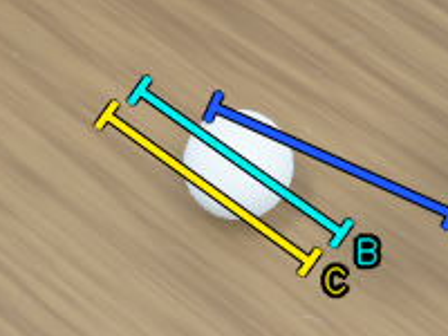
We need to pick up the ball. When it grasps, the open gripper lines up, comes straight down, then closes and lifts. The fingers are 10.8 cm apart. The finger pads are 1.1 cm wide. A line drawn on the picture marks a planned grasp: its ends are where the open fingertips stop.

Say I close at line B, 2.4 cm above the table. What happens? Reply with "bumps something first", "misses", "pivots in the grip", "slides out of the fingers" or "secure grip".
secure grip
